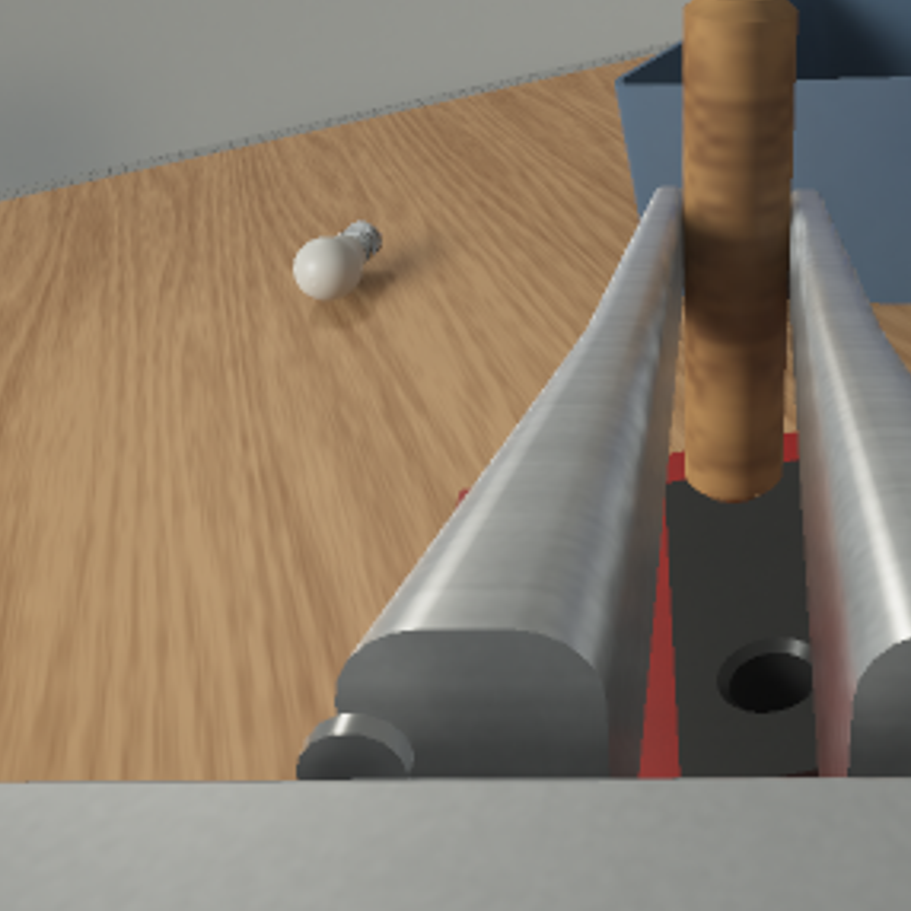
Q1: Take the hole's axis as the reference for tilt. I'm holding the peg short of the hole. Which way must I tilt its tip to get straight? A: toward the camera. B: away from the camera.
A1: A
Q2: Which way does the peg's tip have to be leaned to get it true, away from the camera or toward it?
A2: Toward
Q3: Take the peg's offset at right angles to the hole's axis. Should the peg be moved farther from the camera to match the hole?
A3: Yes
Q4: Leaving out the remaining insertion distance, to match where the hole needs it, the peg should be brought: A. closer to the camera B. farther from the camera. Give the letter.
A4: B
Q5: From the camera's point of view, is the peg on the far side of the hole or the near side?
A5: The near side
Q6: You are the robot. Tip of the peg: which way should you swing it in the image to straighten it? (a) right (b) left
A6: a
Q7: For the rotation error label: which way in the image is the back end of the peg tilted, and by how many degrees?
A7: Right, 9°
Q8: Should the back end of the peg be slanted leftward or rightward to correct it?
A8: It should be slanted leftward.
